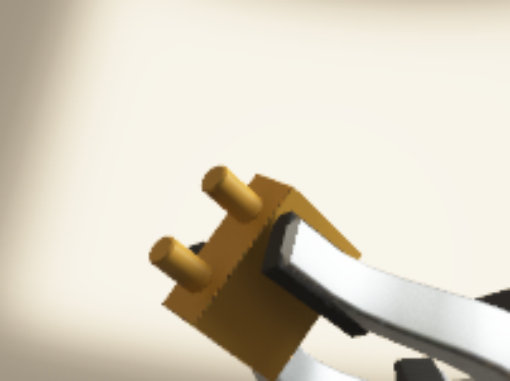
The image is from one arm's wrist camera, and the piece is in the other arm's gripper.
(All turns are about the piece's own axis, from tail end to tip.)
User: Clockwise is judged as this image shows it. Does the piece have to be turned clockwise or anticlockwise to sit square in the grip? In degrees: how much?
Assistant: anticlockwise, 30°
